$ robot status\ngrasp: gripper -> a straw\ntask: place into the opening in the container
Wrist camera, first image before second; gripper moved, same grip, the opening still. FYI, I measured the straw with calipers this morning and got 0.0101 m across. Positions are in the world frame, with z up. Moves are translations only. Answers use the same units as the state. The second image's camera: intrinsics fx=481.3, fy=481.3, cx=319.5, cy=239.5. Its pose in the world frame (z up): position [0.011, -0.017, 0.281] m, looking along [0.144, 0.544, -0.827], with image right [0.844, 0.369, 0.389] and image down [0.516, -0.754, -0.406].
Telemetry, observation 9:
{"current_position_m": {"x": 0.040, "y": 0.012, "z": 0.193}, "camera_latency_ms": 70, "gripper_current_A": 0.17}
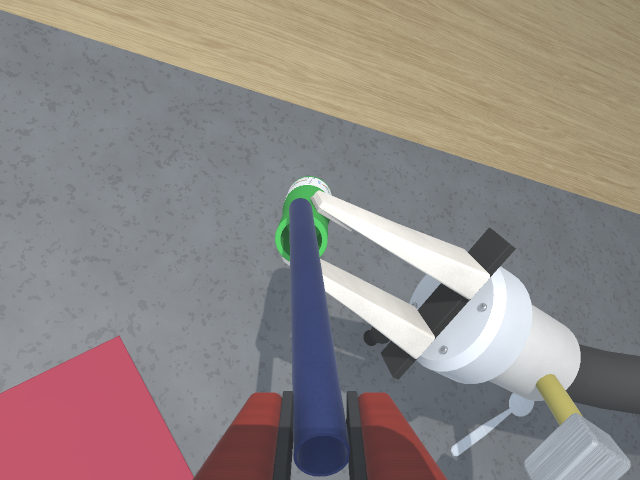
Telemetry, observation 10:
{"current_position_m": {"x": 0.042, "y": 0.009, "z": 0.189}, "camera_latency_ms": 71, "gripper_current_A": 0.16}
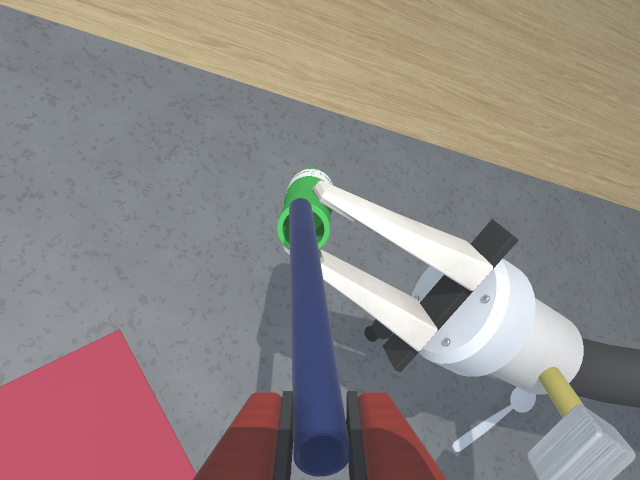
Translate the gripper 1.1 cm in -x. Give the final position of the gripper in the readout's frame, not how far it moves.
{"x": 0.031, "y": 0.009, "z": 0.189}
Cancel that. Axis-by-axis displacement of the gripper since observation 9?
{"x": 0.002, "y": -0.003, "z": -0.004}
